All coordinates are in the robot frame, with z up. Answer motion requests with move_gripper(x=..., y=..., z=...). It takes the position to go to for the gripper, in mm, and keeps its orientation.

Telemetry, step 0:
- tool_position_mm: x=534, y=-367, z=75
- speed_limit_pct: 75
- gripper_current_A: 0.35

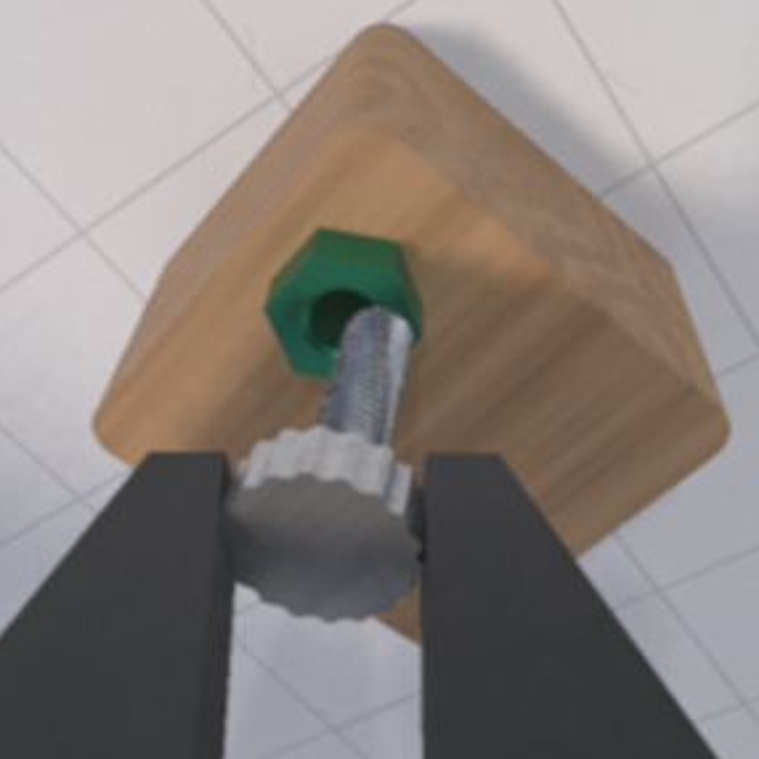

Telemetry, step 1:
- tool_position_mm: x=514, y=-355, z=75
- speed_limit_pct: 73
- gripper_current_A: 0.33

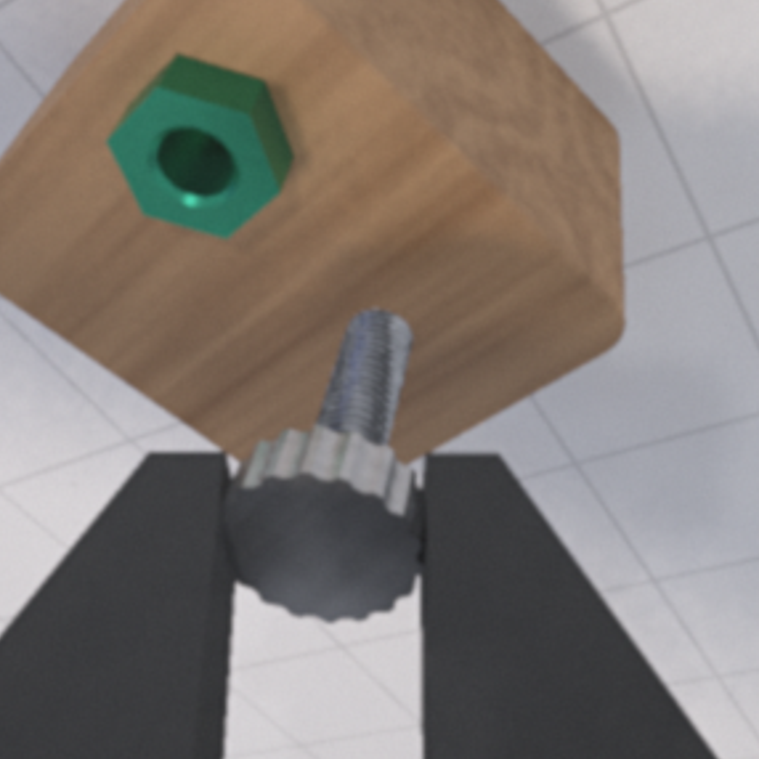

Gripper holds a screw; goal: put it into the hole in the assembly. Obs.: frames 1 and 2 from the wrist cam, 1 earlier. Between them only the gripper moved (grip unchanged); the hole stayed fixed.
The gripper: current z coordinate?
75 mm
